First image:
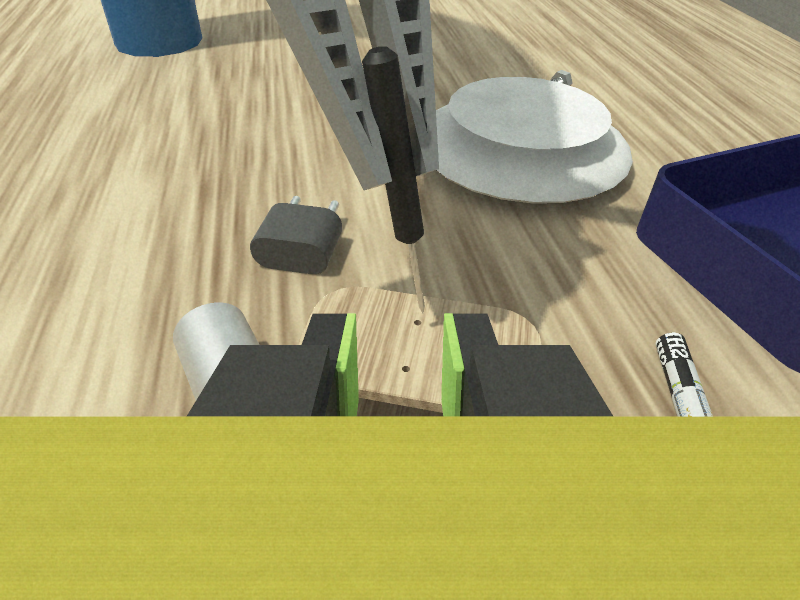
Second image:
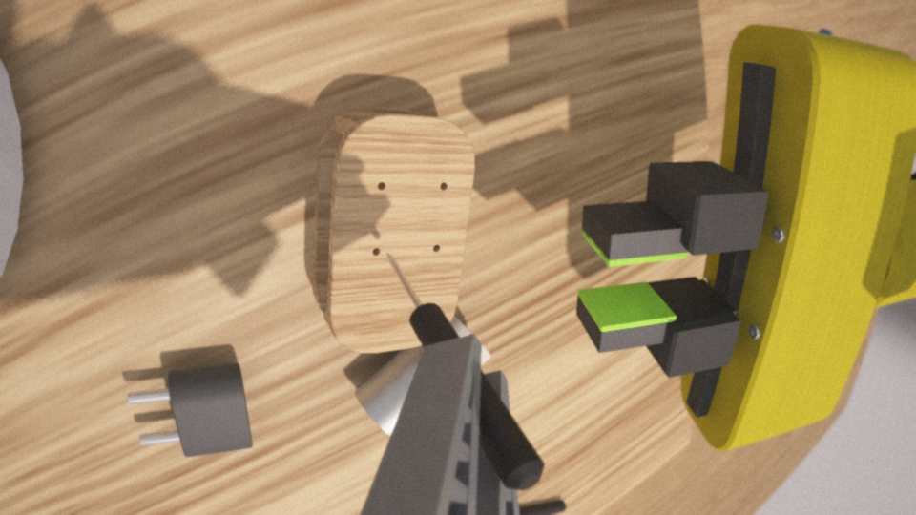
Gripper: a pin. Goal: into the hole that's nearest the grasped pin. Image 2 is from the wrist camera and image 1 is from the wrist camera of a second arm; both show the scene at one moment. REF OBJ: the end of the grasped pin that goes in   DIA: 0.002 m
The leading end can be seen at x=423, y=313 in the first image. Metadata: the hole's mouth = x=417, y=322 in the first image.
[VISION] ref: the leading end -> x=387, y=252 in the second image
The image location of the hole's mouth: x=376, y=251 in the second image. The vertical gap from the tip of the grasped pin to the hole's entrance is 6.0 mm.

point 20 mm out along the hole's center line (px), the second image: x=400, y=276
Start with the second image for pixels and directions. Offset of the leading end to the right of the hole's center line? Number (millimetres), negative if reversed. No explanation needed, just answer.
1
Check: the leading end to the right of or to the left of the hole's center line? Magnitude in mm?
1 mm right
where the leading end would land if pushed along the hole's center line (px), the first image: x=422, y=326
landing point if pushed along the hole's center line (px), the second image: x=380, y=246
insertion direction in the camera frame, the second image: [-0.47, -0.35, 0.81]
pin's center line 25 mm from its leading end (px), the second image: x=416, y=301
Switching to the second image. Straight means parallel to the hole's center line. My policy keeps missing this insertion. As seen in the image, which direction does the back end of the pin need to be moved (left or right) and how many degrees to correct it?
Right, 3 degrees
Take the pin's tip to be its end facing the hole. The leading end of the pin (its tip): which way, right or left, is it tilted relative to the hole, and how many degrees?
Right, 3°
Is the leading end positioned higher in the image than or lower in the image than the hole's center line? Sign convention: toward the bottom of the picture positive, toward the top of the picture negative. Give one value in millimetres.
-2
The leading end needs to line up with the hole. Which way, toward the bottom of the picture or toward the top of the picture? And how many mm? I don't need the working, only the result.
2 mm down
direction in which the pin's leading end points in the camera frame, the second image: [-0.41, -0.52, 0.75]
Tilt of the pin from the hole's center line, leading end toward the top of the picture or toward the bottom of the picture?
up
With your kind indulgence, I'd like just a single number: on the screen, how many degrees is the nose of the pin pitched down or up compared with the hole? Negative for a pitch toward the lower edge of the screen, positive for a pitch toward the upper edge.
+10°
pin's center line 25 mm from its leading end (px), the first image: x=412, y=252
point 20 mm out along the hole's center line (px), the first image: x=420, y=278
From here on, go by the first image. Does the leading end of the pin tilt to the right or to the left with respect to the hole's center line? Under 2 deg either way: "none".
right
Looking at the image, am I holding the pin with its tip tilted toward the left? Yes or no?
No
